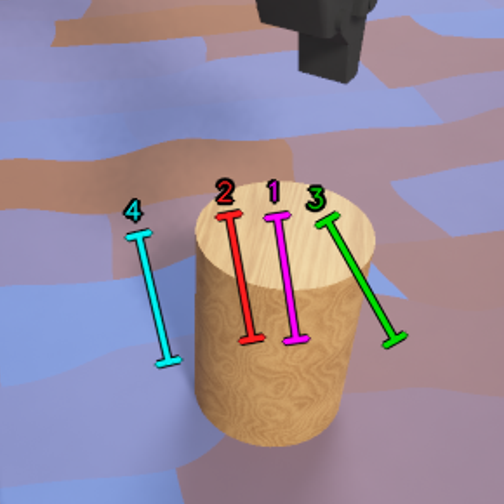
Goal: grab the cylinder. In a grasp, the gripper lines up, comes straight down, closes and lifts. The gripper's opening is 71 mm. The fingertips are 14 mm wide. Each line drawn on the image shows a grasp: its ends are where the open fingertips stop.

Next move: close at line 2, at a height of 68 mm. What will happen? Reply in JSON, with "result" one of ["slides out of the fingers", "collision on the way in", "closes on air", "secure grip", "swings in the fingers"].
{"result": "secure grip"}
